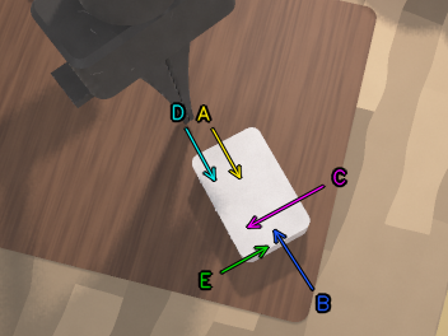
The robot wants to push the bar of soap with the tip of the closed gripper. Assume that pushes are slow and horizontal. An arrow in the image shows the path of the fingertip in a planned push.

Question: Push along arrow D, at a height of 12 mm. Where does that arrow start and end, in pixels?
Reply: From (186, 128) to (214, 179)

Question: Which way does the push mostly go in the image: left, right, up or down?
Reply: down

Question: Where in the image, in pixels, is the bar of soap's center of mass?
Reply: (250, 195)

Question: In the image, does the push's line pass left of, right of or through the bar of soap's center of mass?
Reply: Left of it

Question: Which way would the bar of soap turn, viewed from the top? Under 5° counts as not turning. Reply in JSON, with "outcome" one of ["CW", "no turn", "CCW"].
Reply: {"outcome": "CCW"}
